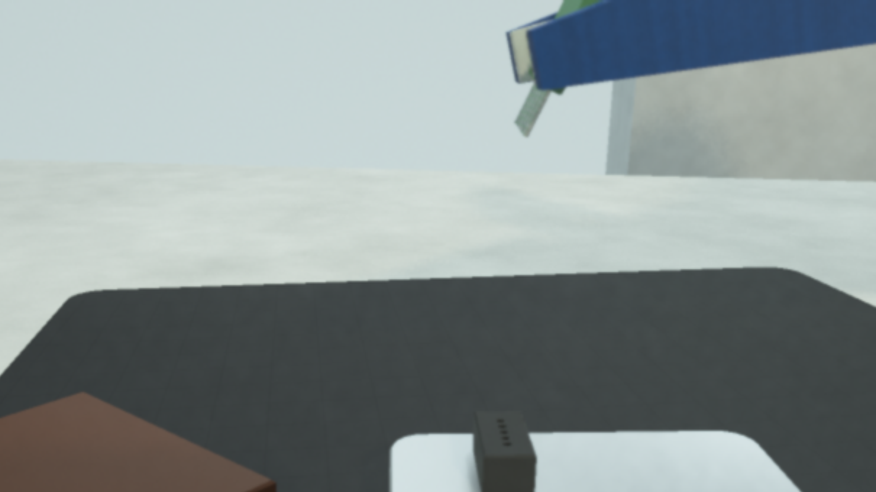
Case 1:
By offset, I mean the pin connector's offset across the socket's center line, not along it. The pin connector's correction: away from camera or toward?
Away from the camera.
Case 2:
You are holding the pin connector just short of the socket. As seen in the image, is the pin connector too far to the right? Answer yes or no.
Yes
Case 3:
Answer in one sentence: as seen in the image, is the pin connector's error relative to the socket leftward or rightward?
Its error is rightward.
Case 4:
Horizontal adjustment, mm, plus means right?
-0.7 mm
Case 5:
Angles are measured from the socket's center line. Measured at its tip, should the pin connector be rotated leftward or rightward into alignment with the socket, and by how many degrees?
Rightward, 25.3°
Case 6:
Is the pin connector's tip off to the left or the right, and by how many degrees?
The left, 25.3°
